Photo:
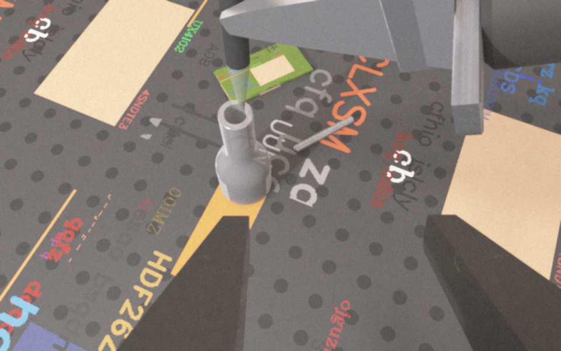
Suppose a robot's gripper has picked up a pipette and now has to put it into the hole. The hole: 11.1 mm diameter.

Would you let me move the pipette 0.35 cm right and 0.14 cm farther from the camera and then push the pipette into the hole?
No. That move goes the wrong way. Swing the pipette's back end 4.9° closer to the camera, pivoting on its lower end. Shift the pipette 0.35 cm left and 0.14 cm farther from the camera. Then slide it straight in.
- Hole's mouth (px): (235, 114)
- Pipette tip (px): (242, 110)
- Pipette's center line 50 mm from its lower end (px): (234, 22)
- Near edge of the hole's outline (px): (236, 124)
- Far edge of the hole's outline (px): (234, 104)
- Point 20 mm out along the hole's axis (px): (231, 88)
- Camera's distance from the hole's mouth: 21.3 cm
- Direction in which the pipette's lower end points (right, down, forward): [0.00, 0.50, 0.86]
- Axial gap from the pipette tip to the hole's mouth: 0.45 cm
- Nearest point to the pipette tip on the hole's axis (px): (234, 108)
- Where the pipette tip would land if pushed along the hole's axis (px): (243, 115)
